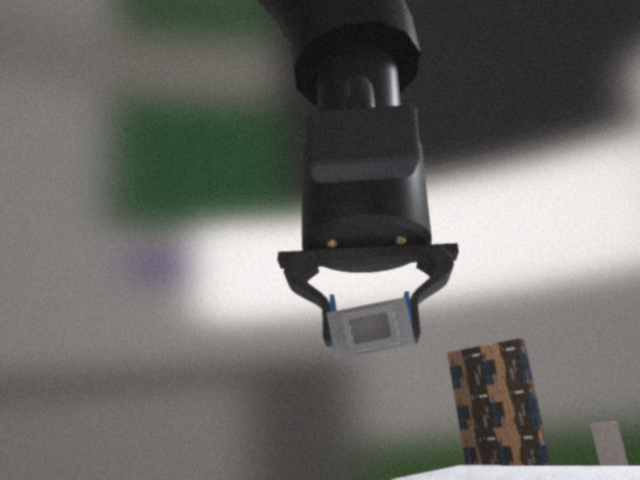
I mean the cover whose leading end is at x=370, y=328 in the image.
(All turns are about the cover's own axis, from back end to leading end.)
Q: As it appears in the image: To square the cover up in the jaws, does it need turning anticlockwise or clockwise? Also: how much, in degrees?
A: clockwise, 9°
